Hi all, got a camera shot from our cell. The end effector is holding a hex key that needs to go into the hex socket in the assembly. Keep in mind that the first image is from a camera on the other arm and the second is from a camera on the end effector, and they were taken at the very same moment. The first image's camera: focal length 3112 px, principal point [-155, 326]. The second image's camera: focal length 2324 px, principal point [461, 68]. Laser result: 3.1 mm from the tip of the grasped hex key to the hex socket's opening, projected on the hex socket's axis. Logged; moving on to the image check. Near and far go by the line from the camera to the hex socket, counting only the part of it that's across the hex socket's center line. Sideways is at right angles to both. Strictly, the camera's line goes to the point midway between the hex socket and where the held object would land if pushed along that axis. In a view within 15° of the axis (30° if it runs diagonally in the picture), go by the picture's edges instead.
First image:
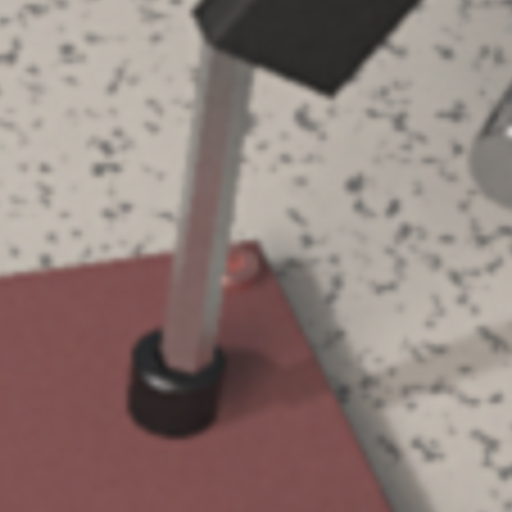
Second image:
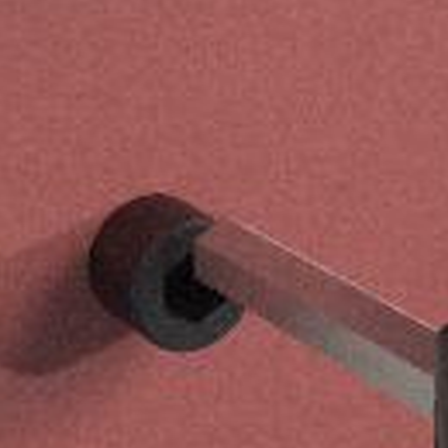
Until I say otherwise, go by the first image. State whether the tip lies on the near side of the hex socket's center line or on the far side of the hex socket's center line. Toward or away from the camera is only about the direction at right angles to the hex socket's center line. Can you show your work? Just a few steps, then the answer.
The first image: tip at [186, 357], hex socket at [179, 355]
The second image: tip at [222, 252], hex socket at [195, 287]
Let g be the gap along the axis, d the offset away from the first image's camera, and s the offset to the right in the first image
s ≈ 0.8 mm
In the first image it looks -0.1 mm out along the axis: 0.73 g + 0.68 d = -0.1
In the second image it looks -3.1 mm across the axis (down is positive): 0.96 d + 0.27 s = -3.1
Solving: g = 3.1 mm, d = -3.5 mm
So: Near side
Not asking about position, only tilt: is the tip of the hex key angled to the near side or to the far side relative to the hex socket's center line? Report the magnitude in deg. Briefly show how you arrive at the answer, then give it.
If it were straight, the hex key would be seen about 47° from end-on
It's seen about 47° from end-on
Its rear end leans 47 - 47 = 0°
So: 0°
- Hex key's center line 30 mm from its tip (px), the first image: [217, 134]
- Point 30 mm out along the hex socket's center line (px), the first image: [208, 134]
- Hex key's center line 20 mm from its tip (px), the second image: [371, 337]
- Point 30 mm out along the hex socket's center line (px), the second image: [421, 430]
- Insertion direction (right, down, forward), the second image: [-0.55, -0.21, 0.81]
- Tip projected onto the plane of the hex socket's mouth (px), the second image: [202, 240]
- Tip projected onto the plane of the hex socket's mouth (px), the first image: [183, 378]
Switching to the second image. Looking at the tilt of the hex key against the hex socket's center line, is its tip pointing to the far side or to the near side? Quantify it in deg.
0°
